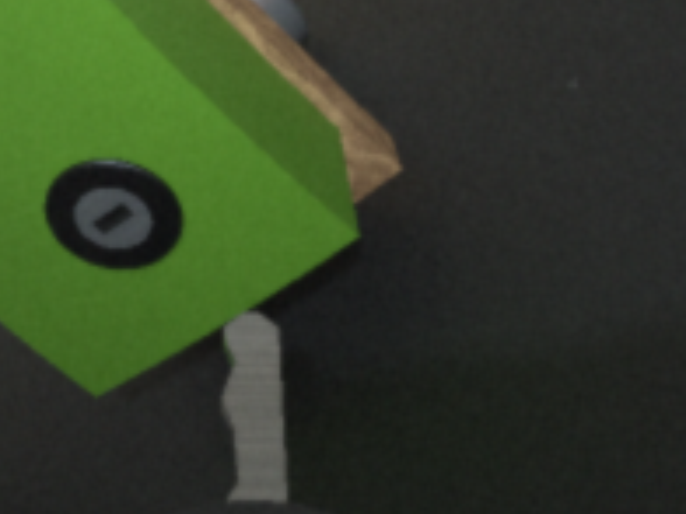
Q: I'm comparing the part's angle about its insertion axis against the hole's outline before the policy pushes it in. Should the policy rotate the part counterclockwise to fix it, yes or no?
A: Yes.
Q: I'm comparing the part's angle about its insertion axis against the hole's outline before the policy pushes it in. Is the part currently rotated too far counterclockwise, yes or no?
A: No.
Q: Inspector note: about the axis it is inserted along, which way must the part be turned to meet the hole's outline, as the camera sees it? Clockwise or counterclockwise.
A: counterclockwise
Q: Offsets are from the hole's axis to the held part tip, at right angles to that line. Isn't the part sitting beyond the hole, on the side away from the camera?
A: No
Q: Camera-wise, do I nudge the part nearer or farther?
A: farther
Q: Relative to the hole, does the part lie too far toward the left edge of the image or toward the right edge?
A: It lies too far toward the right edge.
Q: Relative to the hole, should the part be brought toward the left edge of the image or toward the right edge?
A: It should be brought toward the left edge.
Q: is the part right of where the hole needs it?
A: yes
